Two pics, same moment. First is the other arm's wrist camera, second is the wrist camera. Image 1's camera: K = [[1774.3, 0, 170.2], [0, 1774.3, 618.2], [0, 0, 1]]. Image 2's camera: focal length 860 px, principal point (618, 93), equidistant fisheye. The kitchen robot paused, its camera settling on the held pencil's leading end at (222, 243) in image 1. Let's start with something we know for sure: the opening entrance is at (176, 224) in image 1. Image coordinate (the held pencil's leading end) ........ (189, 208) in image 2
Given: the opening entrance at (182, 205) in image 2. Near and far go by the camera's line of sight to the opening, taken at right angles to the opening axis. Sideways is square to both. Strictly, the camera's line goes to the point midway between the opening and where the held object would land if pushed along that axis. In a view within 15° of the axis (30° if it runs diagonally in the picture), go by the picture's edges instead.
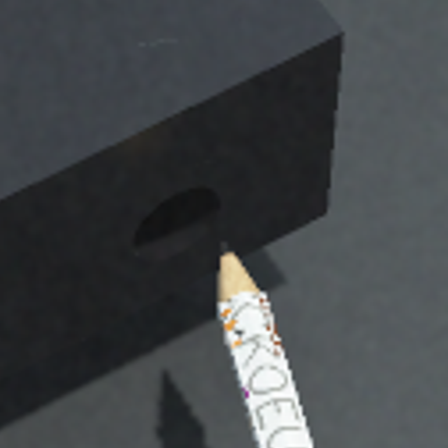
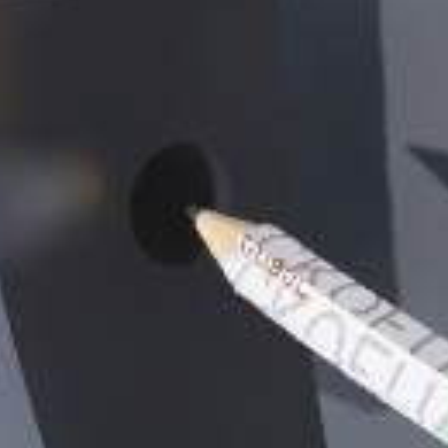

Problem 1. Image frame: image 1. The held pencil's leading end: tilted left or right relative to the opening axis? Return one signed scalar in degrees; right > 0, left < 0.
16
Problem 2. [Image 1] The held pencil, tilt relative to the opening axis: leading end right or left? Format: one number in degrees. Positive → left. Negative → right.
-16
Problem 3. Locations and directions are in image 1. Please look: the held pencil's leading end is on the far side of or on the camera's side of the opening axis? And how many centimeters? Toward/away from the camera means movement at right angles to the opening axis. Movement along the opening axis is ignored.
0.4 cm to the camera's side
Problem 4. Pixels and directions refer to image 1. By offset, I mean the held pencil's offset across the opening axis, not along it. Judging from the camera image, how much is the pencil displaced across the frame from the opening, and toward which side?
4 mm toward the right
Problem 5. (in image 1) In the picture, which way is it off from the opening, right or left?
right
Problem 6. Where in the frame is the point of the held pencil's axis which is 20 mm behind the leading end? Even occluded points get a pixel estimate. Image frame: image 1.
(255, 349)
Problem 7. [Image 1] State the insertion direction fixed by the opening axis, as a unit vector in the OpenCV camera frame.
[-0.50, -0.80, 0.34]
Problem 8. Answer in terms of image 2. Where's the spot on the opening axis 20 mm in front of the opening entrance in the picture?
(276, 238)
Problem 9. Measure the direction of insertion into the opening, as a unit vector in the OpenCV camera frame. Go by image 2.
[-0.88, -0.10, 0.46]
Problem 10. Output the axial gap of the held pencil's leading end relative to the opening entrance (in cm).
1.0
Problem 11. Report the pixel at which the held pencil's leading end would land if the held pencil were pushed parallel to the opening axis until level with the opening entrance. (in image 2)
(148, 193)
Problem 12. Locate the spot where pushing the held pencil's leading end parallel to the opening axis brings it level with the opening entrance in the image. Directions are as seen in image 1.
(191, 198)
